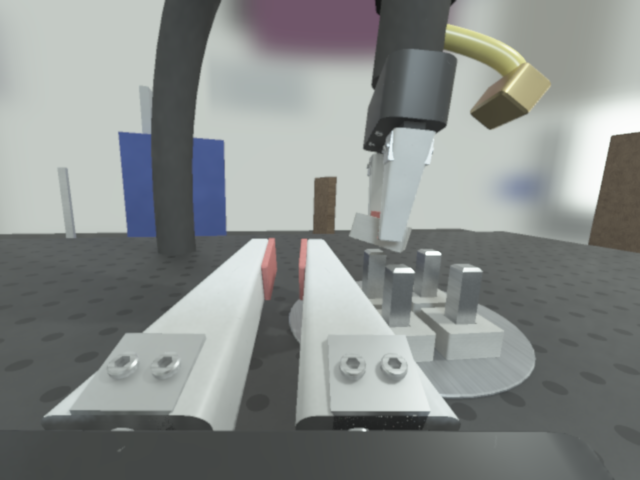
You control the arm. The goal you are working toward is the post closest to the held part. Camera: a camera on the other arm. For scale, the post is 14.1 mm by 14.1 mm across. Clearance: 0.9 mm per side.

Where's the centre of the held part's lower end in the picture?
[378, 243]
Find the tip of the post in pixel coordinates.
[375, 250]
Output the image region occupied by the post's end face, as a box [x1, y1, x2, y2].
[367, 249, 383, 251]
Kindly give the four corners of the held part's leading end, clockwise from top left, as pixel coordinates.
[348, 236], [360, 235], [405, 249], [400, 253]
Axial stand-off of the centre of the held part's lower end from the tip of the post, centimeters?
0.83 cm
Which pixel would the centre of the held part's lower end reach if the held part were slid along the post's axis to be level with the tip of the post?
[377, 253]
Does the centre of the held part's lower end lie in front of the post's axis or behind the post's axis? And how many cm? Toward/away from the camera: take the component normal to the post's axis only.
Hard to tell from this view: somewhere between 1.70 cm in front and 0.00 cm. A closer look or another angle would help.
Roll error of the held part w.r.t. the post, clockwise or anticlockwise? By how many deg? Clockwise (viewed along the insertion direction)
clockwise, 31°
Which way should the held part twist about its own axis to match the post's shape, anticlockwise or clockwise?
anticlockwise
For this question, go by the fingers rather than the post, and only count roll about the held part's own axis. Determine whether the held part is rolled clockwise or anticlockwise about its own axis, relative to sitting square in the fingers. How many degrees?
clockwise, 20°
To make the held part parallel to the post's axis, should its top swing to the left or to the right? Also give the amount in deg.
left, 13°
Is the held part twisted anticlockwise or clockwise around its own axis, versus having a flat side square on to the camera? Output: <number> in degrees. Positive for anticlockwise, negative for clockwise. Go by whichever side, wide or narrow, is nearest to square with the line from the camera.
-9
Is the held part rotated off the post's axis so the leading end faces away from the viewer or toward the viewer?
toward
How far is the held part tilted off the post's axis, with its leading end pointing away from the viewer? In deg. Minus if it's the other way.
-5
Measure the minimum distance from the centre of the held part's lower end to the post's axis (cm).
1.14 cm
